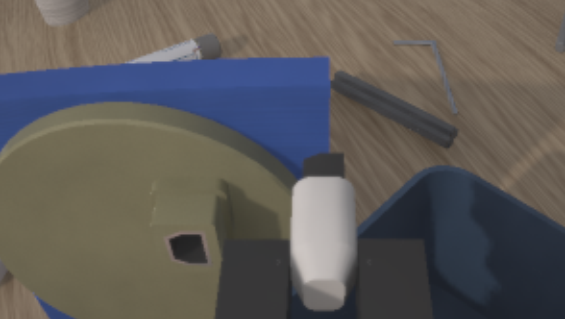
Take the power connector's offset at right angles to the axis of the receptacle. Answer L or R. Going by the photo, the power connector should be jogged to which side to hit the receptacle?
L

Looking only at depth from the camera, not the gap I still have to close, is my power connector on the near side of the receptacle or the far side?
It's on the near side.

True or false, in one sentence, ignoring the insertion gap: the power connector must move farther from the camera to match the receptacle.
True, it must move farther from the camera.
